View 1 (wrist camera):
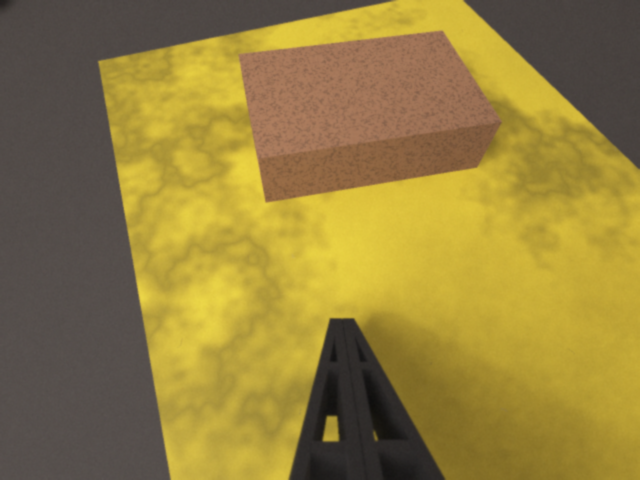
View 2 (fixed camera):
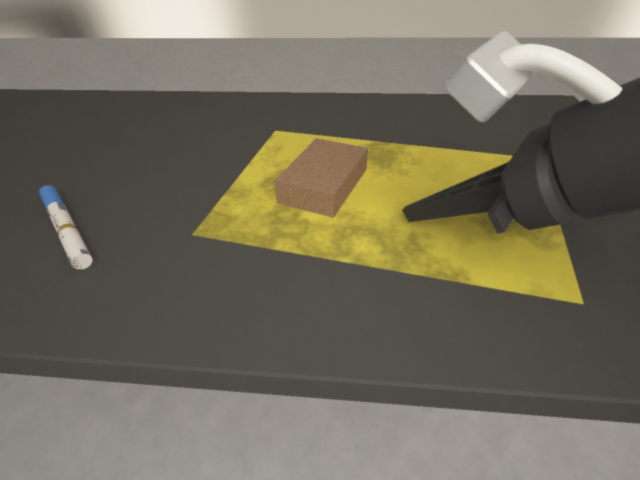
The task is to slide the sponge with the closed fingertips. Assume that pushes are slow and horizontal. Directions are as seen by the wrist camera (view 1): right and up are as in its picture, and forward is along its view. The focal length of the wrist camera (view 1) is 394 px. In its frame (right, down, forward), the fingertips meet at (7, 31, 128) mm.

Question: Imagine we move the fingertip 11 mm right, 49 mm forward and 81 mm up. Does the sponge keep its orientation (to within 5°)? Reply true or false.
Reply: true

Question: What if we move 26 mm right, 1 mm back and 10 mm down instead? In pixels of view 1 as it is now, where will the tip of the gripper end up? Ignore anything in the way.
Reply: (422, 367)

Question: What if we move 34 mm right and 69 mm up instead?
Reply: (445, 125)
